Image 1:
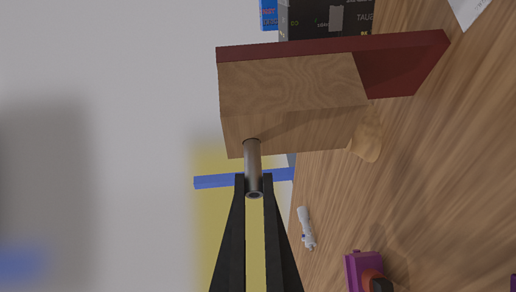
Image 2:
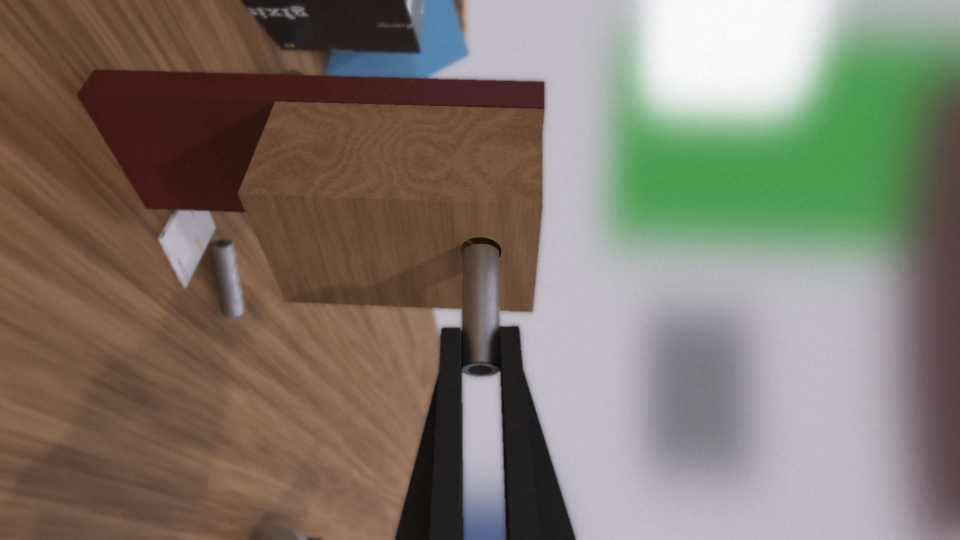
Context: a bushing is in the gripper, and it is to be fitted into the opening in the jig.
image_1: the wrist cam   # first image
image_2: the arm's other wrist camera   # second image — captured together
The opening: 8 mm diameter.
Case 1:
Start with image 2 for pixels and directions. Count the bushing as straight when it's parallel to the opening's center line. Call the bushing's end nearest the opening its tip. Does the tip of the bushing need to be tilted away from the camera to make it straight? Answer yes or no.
yes
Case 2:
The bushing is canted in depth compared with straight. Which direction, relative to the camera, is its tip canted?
Toward the camera
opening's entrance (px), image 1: (251, 142)
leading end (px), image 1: (251, 143)
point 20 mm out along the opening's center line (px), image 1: (256, 187)
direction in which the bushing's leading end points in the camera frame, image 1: [-0.04, -0.80, 0.59]
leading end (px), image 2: (480, 253)
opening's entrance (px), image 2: (481, 250)
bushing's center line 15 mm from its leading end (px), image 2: (480, 323)
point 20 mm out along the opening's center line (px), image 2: (474, 338)
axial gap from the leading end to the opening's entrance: 1 mm
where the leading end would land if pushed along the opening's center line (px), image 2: (481, 250)
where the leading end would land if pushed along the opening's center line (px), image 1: (251, 142)
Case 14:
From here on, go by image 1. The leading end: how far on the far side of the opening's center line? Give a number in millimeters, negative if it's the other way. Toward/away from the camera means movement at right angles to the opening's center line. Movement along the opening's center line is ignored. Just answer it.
0
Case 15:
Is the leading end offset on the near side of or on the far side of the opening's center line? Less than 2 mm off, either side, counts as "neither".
neither
